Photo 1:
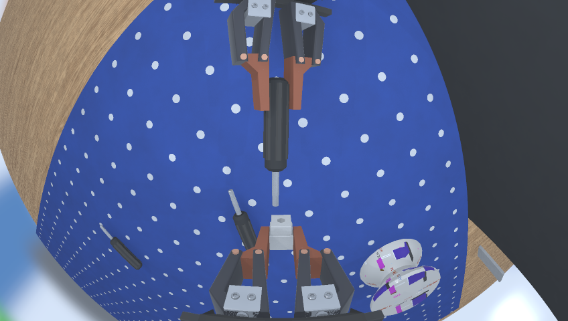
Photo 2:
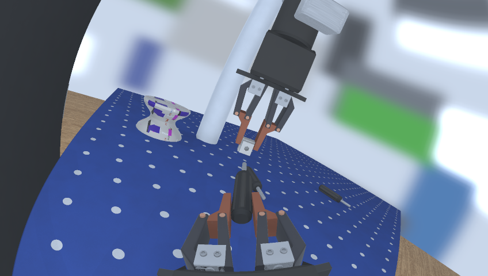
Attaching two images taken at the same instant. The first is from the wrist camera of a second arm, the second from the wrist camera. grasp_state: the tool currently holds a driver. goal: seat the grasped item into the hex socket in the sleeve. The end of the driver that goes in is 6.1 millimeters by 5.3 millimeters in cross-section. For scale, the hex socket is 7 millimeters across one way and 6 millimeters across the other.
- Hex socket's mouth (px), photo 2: (246, 148)
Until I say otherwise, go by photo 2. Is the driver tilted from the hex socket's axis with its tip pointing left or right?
Right
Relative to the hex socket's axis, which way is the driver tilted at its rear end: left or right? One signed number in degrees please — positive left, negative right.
4
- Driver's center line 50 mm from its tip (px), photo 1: (275, 149)
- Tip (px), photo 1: (275, 205)
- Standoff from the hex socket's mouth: 1.6 mm
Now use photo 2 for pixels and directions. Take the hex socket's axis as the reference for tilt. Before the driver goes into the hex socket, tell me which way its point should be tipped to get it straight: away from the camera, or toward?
Away
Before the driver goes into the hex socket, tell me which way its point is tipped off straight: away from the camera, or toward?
Toward
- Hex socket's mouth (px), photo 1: (281, 220)
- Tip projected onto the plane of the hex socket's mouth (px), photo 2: (244, 163)
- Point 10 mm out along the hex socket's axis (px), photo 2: (246, 150)
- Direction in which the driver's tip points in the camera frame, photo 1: [-0.02, 0.98, 0.21]
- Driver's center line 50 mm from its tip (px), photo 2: (243, 183)
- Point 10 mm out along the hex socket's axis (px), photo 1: (281, 209)
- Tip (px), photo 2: (244, 163)
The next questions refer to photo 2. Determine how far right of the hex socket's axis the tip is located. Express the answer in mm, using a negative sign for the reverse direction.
-5.5
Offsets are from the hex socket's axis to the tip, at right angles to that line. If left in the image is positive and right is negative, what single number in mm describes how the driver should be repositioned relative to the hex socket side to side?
-5.5 mm
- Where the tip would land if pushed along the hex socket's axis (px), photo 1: (275, 207)
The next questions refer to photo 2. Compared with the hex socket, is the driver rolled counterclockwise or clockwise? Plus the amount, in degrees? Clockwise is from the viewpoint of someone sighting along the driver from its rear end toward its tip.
Hard to tell from this view: probably between 1° clockwise and 44° counterclockwise. I'd look again from closer, or from another side.
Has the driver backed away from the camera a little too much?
Yes
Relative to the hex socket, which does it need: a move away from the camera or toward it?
toward
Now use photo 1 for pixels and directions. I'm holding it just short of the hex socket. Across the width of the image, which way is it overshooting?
To the left.
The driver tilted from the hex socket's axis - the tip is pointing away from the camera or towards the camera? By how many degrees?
Towards, 7°
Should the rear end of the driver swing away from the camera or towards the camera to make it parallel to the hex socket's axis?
Towards
